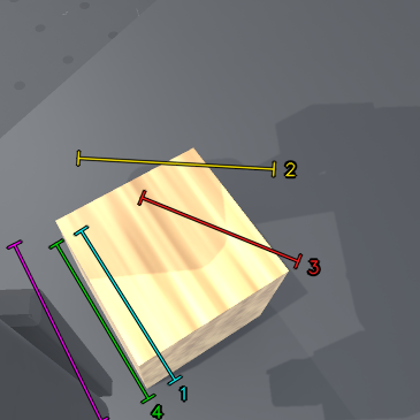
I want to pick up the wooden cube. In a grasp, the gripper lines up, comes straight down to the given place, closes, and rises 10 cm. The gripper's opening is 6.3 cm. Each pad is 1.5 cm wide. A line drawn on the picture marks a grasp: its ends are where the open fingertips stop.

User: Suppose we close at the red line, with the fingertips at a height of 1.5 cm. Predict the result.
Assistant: It slips out as the fingers close.
